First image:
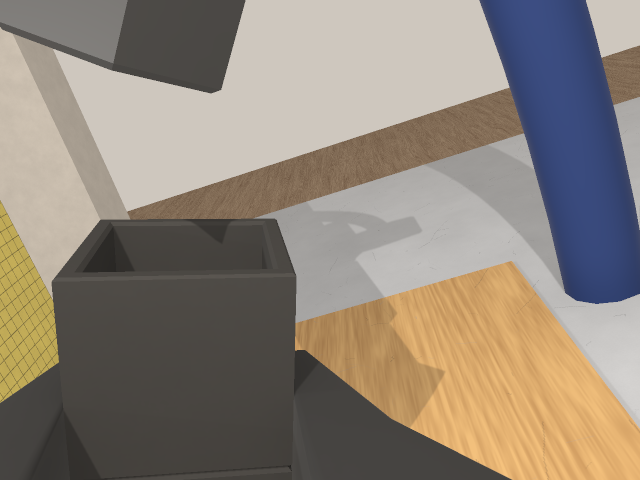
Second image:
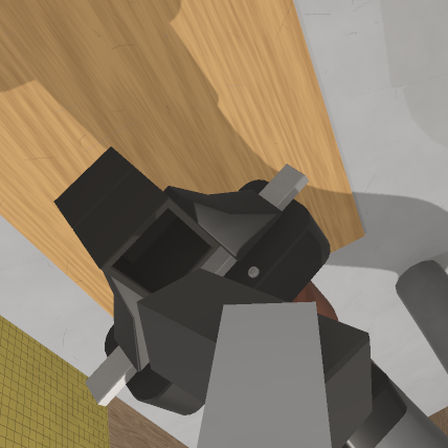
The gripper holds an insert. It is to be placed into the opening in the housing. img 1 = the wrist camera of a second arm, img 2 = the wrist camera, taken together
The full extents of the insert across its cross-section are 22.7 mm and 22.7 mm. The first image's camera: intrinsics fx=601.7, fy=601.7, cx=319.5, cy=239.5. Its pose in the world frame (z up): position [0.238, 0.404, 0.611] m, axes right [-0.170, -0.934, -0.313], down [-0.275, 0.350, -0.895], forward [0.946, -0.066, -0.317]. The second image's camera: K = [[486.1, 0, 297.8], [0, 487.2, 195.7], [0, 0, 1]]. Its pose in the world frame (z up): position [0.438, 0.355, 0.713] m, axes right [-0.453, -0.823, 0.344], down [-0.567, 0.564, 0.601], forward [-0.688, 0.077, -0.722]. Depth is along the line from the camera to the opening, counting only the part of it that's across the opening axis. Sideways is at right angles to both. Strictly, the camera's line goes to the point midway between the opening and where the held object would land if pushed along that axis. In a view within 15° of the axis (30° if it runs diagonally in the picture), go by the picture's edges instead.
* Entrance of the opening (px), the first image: x=184, y=242
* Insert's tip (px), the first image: x=113, y=63
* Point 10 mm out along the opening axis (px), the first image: x=182, y=179
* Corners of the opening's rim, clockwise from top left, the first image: x=113, y=222, x=262, y=221, x=273, y=267, x=79, y=271
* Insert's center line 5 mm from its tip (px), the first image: x=121, y=29
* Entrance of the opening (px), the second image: x=165, y=256
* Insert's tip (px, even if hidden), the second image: x=174, y=316
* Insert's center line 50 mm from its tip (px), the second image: x=302, y=381
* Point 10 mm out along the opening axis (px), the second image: x=178, y=270
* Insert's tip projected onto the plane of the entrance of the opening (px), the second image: x=140, y=273
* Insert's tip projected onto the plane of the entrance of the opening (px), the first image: x=123, y=238
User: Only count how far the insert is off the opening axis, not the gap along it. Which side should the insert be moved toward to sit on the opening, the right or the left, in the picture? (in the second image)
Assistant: right
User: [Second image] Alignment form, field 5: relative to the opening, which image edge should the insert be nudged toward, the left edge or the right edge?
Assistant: Right edge
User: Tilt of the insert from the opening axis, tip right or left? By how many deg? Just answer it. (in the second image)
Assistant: Left, 15.8 deg
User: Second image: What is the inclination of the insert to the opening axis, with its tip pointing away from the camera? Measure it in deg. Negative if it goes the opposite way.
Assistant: 2.1
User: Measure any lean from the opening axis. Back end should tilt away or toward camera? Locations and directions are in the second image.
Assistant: away
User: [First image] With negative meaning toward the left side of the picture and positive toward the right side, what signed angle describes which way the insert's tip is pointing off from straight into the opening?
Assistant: -15.8°
